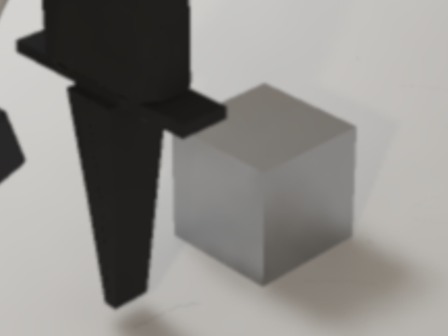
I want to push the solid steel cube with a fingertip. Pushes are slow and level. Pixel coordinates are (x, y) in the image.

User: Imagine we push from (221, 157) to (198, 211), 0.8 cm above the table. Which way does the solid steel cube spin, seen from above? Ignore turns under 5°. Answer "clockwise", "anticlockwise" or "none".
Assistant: anticlockwise
